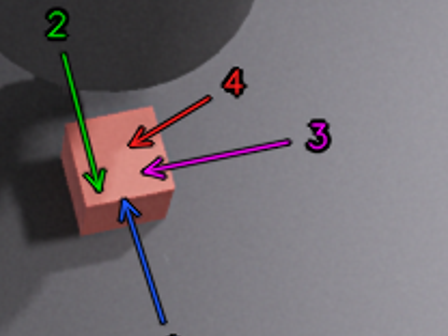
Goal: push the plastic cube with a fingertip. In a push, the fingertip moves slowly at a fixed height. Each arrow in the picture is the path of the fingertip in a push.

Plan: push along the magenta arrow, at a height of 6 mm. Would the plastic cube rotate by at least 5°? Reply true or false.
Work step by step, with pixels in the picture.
The push goes from (288, 142) to (145, 171).
In the picture, it goes mostly left.
The center of mass is at (116, 171). Projected to the push's height, it's at (114, 179).
The push's line passes through the center of mass.
Pushing left, through the center of mass, slides it with almost no turn.
Answer: false
